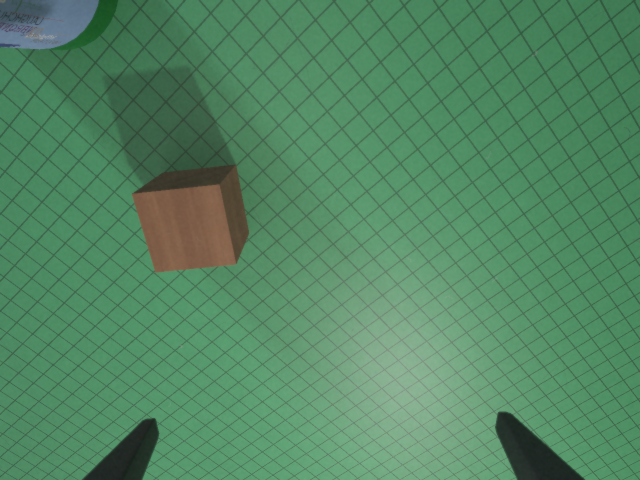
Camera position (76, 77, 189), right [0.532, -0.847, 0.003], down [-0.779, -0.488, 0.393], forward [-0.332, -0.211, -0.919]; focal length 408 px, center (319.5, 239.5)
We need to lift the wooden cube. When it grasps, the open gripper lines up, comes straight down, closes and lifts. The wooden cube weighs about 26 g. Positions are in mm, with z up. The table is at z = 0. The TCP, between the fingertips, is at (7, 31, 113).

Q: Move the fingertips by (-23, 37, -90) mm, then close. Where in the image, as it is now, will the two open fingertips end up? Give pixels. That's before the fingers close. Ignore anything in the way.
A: (133, 265) and (320, 261)

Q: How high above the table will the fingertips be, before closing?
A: 23 mm

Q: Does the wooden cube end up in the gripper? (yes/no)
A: no

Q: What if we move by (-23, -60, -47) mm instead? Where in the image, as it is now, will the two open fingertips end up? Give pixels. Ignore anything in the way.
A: (314, 426) and (524, 422)

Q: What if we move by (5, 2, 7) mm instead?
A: (145, 434) and (516, 428)

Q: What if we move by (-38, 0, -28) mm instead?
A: (143, 429) and (390, 424)

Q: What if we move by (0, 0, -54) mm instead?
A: (209, 309) and (438, 304)

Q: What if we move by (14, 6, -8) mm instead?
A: (170, 357) and (502, 351)

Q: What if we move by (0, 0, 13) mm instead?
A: (135, 475) and (520, 468)

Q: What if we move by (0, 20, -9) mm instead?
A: (99, 368) and (424, 361)
